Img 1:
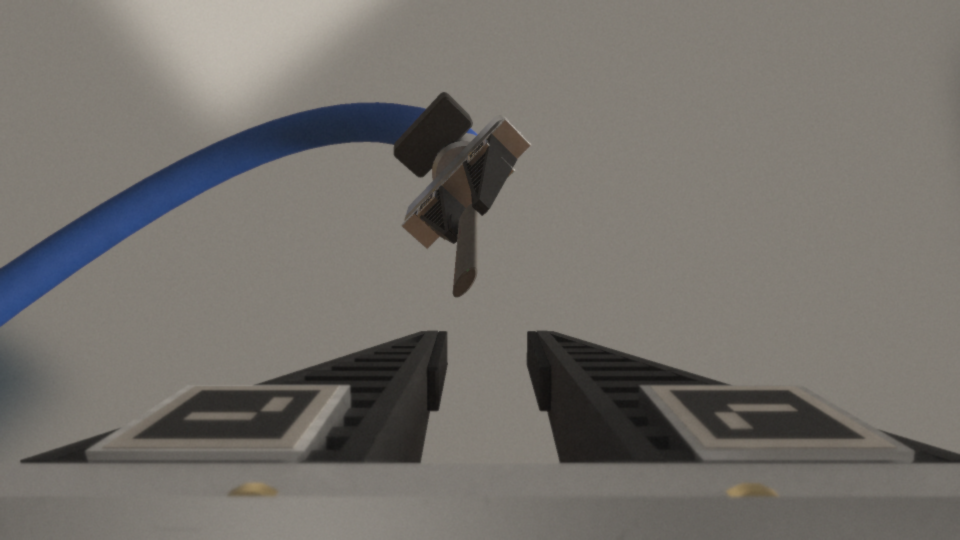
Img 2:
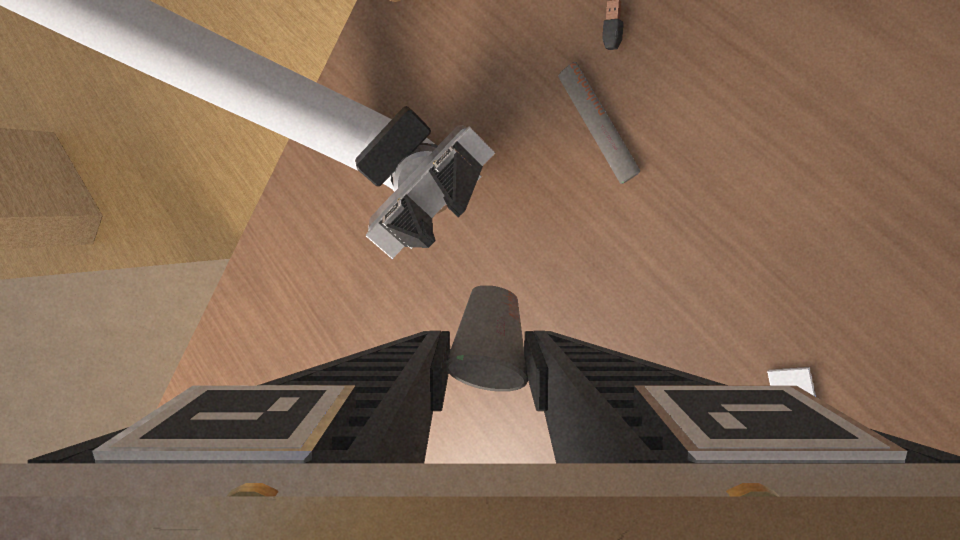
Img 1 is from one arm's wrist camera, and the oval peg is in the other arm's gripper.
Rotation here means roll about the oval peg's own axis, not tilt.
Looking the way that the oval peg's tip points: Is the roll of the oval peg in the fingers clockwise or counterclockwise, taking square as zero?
Clockwise
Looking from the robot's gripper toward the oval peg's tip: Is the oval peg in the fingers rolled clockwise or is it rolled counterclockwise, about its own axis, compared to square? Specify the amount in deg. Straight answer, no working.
11.4° clockwise
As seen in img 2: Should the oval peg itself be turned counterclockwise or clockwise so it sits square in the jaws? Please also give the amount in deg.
11.4° counterclockwise
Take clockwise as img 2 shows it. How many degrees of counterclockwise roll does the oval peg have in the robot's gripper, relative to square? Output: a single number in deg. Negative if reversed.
-11.4
